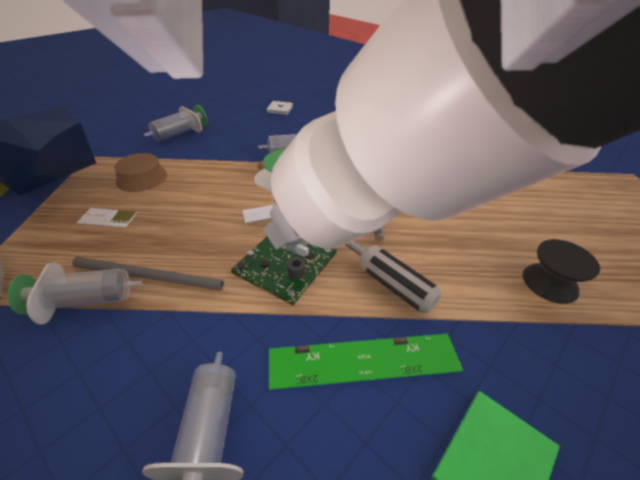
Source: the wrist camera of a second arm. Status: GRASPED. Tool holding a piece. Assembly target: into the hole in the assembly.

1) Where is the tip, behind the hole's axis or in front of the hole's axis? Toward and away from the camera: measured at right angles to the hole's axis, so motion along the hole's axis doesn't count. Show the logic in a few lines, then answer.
Tip at (294, 252), hole at (296, 263)
Gap along the axis ≈ 7.1 mm
Pushed straight in, it lands at (294, 258)
Its miss has a component of 4.9 px away from the viewer
Scale that way ≈ 0.96 px/mm
Offset = 4.9 / 0.96 = 5.1 mm
Answer: Behind
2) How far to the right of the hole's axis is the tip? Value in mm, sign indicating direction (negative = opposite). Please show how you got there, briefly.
Tip at (294, 252), hole at (296, 263)
Gap along the axis ≈ 7.1 mm
Pushed straight in, it lands at (294, 258)
Its miss has a component of 1.4 px to the left
Scale that way ≈ 1.33 px/mm
Offset = 1.4 / 1.33 = 1.1 mm
Answer: -1.1
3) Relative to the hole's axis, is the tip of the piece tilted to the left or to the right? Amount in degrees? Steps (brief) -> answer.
Tip at (294, 252)
10 mm back along its center line: (293, 242)
If it were straight, that would be at (294, 242)
The difference has a component of 0.5 px to the left
At about 1.38 px/mm, that's 0.5 / 1.38 = 0.4 mm
Its upper end leans asin(0.4 / 10) = 2° that way, so its tip points to the right
Answer: Right, 2 deg
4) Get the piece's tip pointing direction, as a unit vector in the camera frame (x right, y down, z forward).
[0.02, 0.74, 0.68]
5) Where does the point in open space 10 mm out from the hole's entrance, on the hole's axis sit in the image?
(296, 254)
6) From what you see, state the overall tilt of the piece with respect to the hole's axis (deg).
2 deg
